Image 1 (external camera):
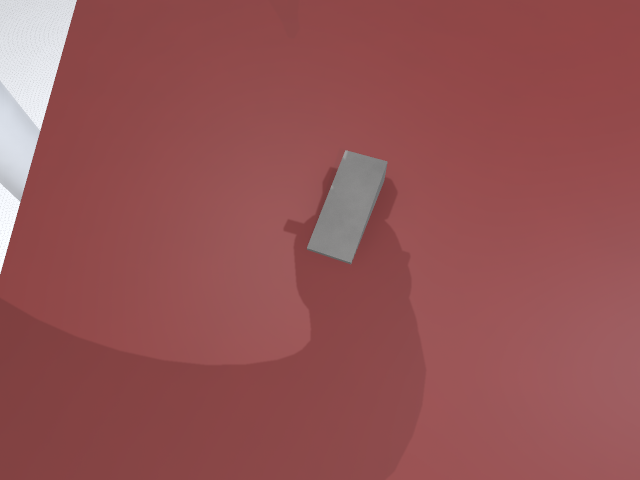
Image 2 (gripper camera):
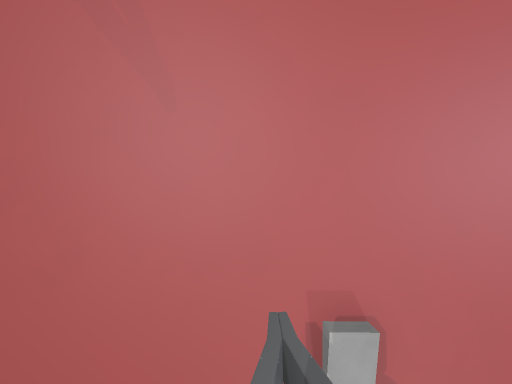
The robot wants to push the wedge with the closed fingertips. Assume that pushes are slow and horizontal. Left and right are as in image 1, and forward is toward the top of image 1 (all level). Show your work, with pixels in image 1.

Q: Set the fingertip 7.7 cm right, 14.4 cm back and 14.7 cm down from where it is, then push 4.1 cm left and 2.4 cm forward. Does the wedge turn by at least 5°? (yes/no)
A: Center of mass: (352, 196)
Path: (395, 234) to (349, 214)
Looking along the push, its line passes 1.8 cm left of the center of mass.
Pushing on the left turns it clockwise.
Answer: yes
